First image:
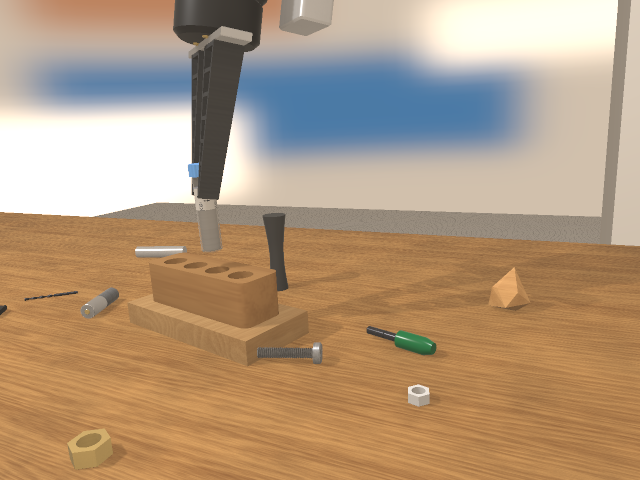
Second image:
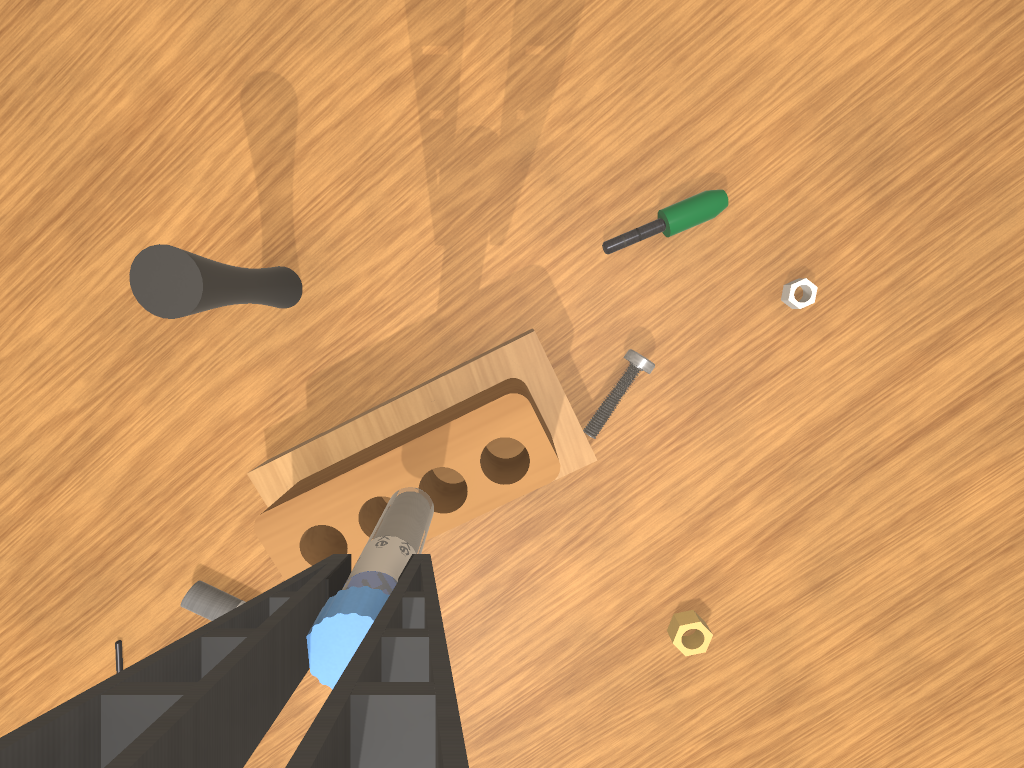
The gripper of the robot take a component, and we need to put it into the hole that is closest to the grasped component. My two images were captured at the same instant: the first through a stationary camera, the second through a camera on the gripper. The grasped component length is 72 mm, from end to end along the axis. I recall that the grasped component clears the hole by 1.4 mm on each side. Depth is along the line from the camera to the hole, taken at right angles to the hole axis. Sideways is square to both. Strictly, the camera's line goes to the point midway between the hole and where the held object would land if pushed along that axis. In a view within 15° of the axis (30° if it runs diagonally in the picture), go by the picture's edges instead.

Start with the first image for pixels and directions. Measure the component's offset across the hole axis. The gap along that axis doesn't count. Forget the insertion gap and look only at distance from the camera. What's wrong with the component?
Too far from the camera.
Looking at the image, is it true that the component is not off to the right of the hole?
Yes
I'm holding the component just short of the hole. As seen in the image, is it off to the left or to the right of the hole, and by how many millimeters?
To the left, 2.4 mm
